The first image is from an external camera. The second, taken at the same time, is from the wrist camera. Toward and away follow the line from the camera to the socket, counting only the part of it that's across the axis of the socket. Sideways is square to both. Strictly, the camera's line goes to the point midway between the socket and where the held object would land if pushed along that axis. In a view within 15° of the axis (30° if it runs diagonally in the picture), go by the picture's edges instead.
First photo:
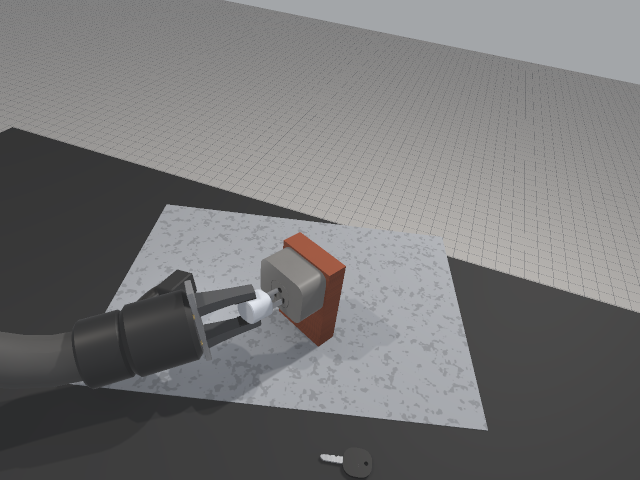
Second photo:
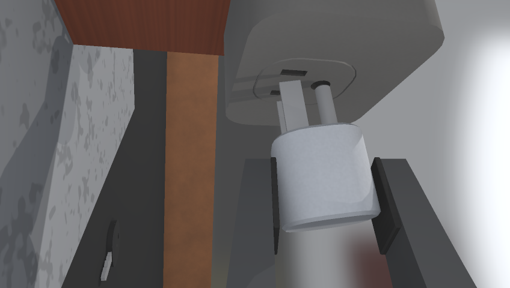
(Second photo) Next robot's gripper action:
Swing the grasped power plug's rear end 4° left, pivoting on its leading end. Roll it 12° clockwise, as seen from its rear end. Shift the grasped power plug 0.9 mm away from the camera. Then slide it straight in.
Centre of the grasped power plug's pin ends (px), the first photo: (277, 294)
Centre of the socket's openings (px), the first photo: (279, 294)
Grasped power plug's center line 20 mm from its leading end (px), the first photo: (262, 302)
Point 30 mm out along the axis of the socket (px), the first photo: (257, 307)
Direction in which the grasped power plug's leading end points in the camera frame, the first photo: [0.71, -0.32, 0.63]
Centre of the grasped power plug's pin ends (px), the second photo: (303, 89)
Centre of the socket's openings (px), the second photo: (303, 84)
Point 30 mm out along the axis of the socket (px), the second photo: (312, 175)
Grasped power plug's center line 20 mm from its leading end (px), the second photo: (315, 149)
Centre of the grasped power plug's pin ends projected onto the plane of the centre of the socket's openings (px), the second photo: (302, 83)
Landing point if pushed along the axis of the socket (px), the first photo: (279, 293)

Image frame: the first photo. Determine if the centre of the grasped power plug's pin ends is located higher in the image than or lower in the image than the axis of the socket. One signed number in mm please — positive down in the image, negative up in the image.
-0.5

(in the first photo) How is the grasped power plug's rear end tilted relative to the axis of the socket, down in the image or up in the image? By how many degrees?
Up, 3°

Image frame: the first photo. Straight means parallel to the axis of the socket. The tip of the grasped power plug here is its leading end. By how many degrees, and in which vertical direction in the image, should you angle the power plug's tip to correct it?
3° up
